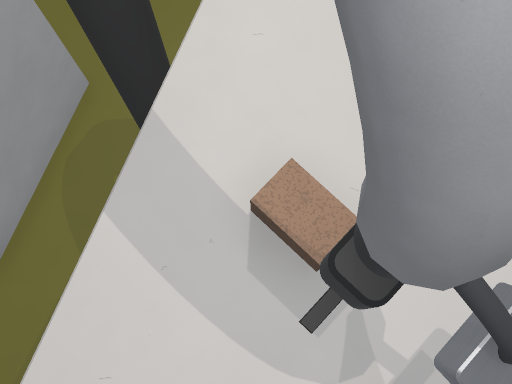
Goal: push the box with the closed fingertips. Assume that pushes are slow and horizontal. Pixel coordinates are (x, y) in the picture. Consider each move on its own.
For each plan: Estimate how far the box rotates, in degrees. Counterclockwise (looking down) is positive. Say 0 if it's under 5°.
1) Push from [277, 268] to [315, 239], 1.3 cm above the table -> 29
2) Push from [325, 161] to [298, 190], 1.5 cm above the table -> 20
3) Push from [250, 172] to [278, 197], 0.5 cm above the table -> 0
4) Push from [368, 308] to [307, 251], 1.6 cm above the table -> -9
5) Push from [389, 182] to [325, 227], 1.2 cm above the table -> -25
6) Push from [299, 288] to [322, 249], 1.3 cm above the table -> 26
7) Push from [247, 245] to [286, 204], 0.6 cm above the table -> -37
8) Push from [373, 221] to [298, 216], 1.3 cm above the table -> -24
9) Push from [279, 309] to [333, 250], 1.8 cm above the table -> 28
